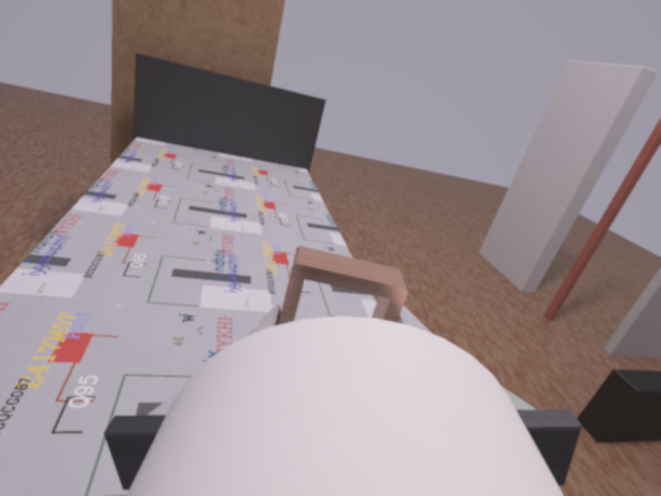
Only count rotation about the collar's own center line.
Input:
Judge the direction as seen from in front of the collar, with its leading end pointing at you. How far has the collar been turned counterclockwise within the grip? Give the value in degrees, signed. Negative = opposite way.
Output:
16
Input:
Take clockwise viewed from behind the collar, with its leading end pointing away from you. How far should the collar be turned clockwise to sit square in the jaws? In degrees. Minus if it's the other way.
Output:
-16
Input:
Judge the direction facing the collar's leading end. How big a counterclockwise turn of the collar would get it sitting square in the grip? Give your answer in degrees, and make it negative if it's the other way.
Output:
-16
